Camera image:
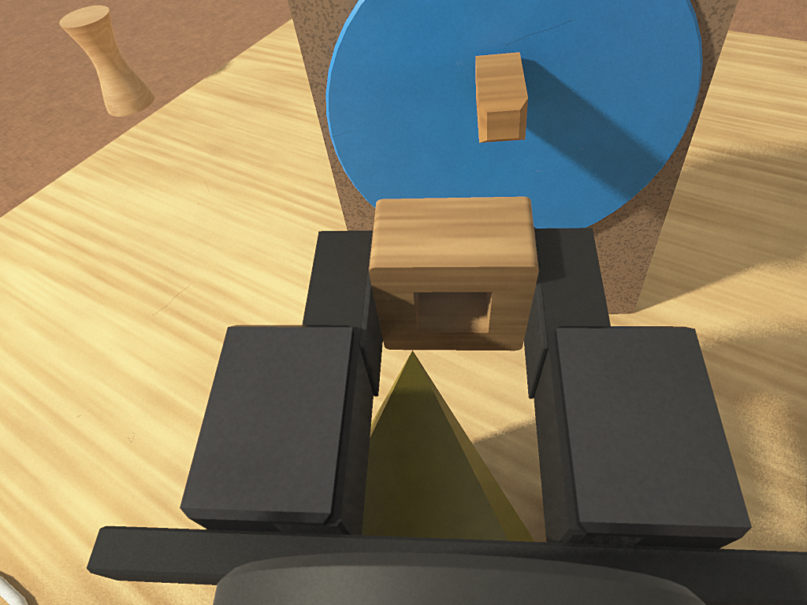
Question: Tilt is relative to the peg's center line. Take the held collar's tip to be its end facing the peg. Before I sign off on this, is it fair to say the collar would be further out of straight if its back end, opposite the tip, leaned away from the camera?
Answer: Yes
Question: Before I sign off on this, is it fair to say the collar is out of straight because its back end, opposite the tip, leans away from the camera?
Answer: Yes
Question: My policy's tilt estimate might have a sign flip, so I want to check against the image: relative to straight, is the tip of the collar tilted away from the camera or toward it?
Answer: The tip is tilted toward the camera.
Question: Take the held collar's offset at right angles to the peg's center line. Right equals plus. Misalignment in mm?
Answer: -11 mm
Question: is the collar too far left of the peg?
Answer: yes
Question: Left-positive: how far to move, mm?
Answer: -11 mm
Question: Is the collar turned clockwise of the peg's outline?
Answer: Yes.
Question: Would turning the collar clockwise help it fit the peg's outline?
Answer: No.
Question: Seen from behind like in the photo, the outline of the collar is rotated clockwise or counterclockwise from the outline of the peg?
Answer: clockwise
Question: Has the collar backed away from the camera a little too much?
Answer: Yes
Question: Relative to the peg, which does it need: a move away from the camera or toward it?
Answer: toward
